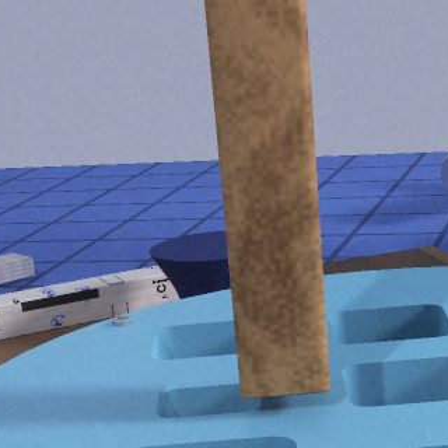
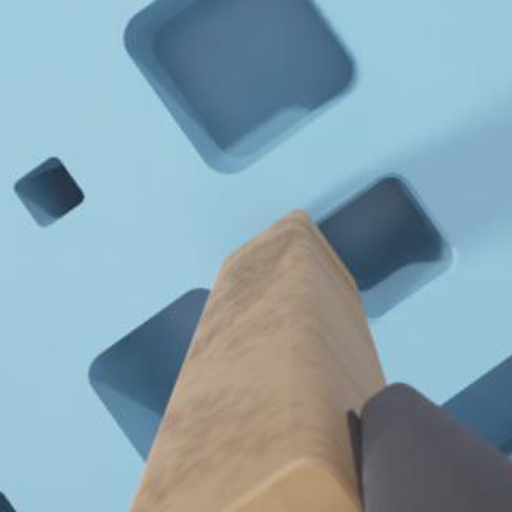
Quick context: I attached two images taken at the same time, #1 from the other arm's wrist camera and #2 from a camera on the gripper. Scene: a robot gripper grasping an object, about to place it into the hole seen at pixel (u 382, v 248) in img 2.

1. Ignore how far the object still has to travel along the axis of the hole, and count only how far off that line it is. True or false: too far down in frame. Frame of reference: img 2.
True
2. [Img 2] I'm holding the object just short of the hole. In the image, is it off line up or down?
down
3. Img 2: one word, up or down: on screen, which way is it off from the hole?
down
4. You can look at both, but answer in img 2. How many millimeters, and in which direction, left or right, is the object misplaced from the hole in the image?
19.4 mm, left
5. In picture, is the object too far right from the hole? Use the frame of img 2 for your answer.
No
